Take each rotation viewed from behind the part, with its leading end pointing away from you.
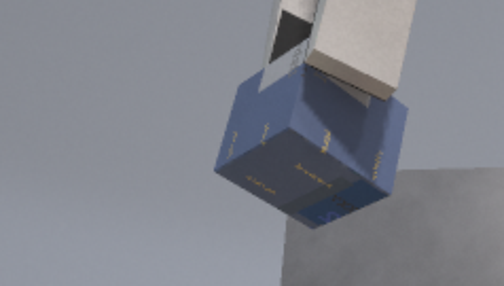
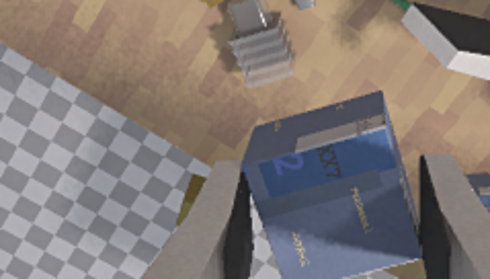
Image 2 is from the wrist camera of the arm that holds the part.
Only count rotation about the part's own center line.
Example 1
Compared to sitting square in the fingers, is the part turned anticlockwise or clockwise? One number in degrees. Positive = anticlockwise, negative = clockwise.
15
